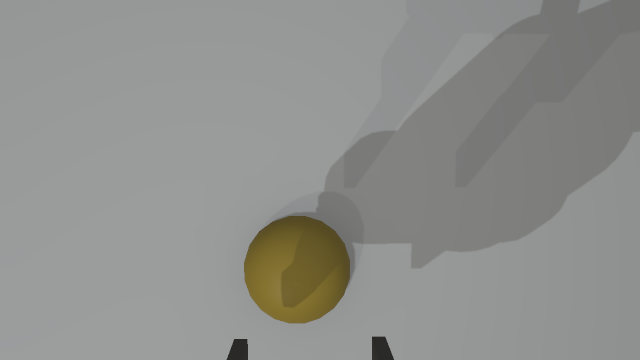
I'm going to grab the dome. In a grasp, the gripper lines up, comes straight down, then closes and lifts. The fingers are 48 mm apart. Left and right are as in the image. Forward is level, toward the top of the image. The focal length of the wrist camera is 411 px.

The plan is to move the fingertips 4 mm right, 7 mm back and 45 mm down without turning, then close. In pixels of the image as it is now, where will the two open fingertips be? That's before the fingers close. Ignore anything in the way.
[270, 325] and [366, 323]

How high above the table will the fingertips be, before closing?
19 mm

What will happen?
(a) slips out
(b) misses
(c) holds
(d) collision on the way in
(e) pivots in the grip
d

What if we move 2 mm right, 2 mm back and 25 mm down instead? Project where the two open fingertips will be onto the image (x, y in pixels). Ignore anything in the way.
[260, 334] and [367, 332]

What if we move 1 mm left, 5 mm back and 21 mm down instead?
[253, 344] and [361, 342]

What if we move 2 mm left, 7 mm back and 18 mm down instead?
[250, 352] and [361, 349]

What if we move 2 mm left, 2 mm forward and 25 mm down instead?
[251, 326] and [358, 324]

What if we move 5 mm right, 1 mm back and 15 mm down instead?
[265, 341] and [378, 339]
